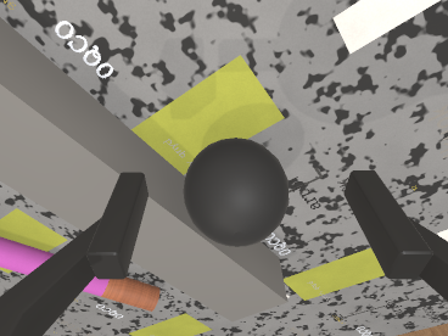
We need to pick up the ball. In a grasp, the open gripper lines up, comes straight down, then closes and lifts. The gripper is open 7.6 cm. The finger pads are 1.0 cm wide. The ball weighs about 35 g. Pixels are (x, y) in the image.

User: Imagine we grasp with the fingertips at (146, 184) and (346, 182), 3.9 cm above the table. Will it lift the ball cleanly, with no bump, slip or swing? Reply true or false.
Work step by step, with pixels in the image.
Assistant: Way in: clear.
The fingers overlap it by 0.5 cm from their tips.
They meet a corner or a slope.
That's too steep for friction to hold.
Answer: false
